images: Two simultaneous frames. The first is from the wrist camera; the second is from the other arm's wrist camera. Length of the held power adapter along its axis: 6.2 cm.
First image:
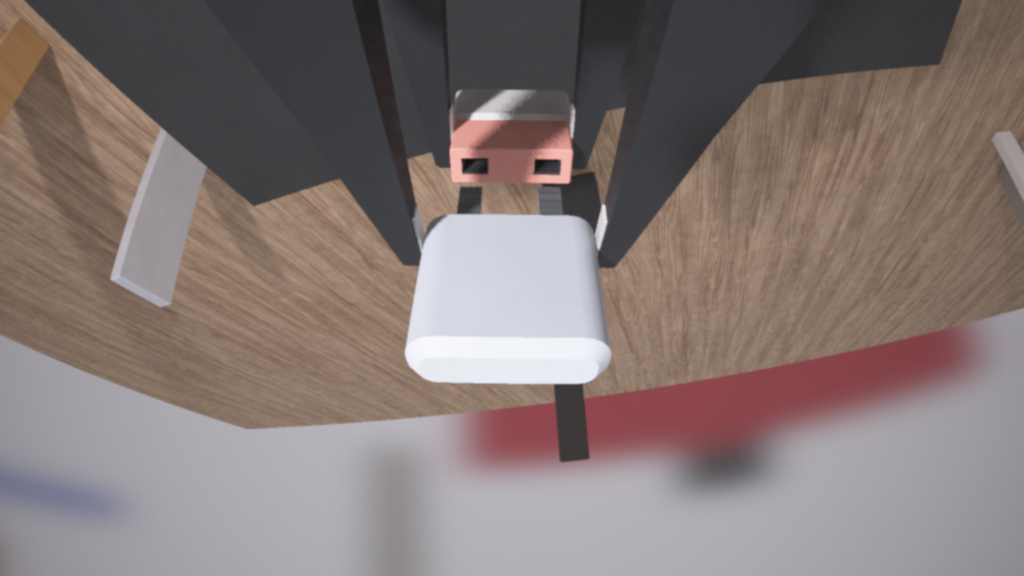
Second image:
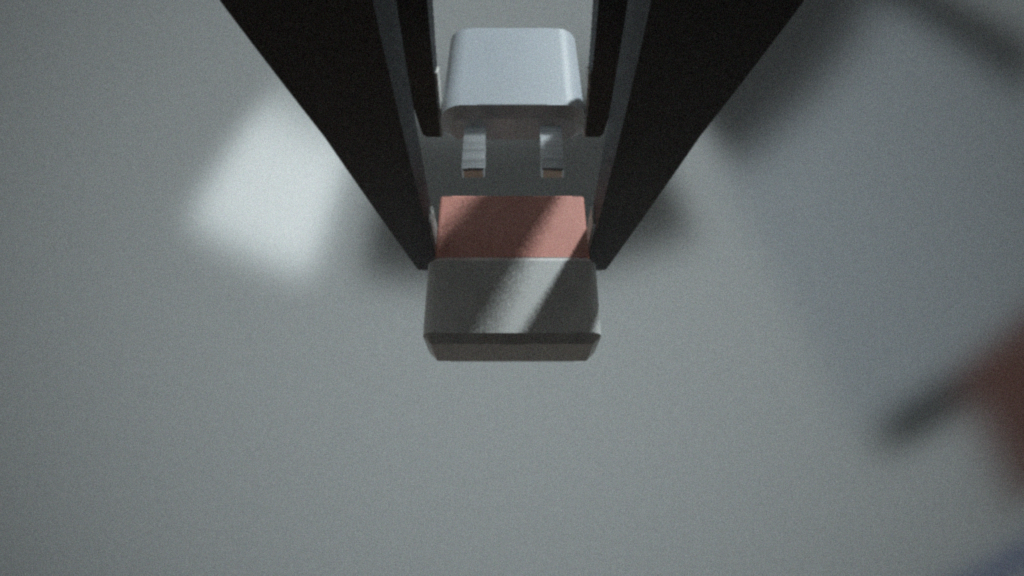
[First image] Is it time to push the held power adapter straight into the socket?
Yes. It's lined up and straight, so push it straight in.
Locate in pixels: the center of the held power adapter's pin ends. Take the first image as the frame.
[510, 191]
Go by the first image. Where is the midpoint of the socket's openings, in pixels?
[511, 166]
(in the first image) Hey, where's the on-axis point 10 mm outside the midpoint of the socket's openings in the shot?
[511, 185]
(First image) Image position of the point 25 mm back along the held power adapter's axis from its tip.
[509, 250]
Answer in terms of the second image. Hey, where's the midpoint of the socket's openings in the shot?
[511, 209]
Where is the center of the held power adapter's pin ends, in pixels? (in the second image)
[512, 173]
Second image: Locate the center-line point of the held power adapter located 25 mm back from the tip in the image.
[512, 111]
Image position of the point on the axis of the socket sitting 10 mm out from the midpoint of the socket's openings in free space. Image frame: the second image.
[511, 179]
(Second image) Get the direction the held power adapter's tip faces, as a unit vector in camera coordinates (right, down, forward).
[0.00, 0.89, -0.45]
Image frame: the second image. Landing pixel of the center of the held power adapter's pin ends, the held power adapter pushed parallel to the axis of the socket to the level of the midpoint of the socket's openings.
[512, 209]
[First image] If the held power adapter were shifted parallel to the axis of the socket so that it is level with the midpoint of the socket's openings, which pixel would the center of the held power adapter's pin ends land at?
[510, 167]
